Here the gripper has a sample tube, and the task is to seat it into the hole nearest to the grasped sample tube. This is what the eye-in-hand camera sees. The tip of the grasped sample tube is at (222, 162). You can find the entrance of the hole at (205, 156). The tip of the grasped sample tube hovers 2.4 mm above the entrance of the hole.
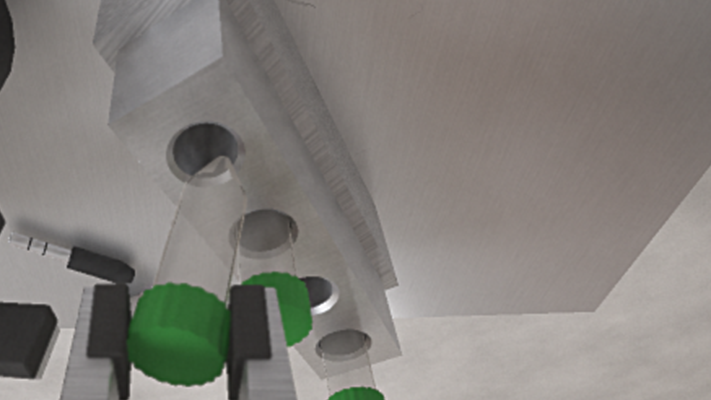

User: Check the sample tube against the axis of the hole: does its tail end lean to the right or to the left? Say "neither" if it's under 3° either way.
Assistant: Left
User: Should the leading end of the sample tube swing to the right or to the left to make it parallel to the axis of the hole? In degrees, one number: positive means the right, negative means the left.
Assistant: -11
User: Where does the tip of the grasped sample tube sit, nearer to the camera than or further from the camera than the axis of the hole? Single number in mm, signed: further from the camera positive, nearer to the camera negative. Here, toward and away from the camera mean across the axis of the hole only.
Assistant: 0
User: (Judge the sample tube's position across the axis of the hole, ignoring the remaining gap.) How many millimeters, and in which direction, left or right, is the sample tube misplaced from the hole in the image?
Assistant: 4 mm, right
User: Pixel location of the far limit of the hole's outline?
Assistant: (207, 182)
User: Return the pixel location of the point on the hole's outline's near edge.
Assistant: (203, 127)
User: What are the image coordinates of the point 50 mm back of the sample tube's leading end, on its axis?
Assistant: (183, 318)
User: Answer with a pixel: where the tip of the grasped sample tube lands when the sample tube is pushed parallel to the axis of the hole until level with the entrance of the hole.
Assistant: (222, 156)
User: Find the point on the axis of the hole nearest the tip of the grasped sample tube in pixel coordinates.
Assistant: (205, 162)
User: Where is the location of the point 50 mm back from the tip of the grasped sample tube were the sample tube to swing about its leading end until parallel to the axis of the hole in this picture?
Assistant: (233, 321)
